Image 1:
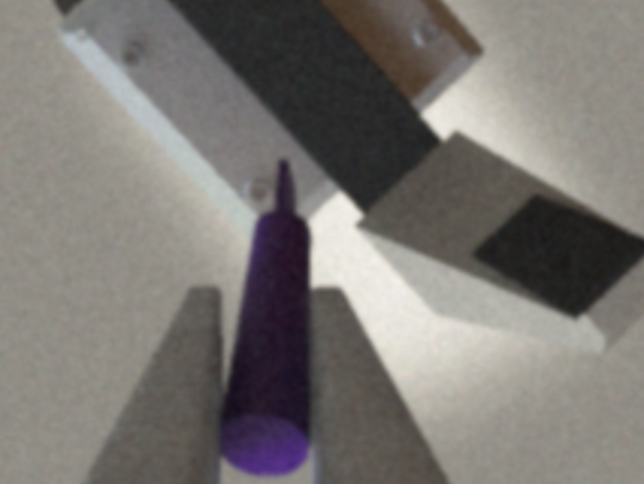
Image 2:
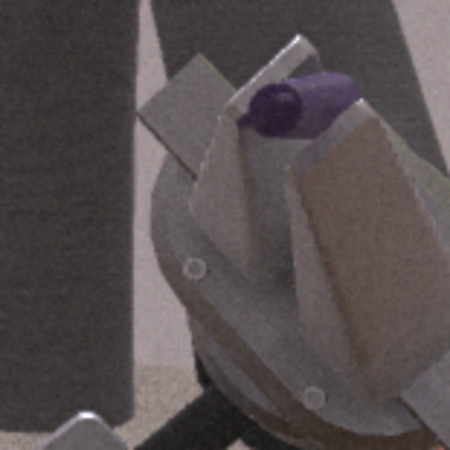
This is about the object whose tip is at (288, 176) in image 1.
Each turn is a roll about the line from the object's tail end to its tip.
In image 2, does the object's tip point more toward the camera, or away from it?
toward
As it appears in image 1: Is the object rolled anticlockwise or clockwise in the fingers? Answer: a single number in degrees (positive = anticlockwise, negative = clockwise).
11
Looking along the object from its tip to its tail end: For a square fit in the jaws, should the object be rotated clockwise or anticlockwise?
anticlockwise
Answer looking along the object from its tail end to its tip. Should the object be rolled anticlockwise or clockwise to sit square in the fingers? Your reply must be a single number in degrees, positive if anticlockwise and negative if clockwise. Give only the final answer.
-11
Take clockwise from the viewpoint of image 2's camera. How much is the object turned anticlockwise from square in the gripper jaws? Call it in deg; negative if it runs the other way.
-11
